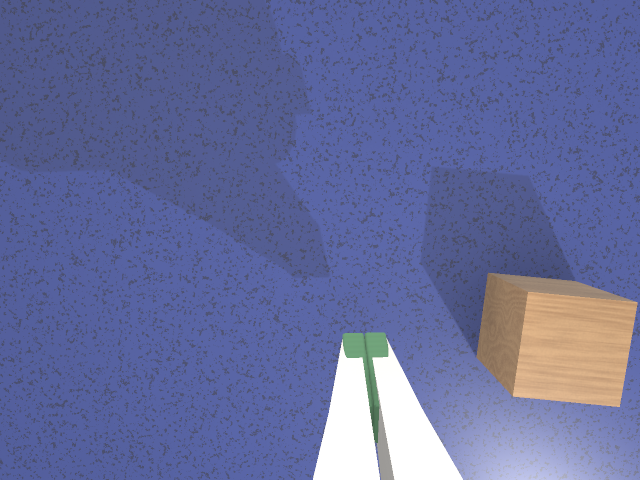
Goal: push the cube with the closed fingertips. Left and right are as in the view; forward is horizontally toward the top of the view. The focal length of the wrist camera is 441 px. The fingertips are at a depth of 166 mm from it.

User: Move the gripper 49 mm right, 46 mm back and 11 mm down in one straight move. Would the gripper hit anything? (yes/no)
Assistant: no

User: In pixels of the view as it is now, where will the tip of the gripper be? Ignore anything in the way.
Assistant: (479, 450)

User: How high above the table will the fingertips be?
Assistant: 19 mm
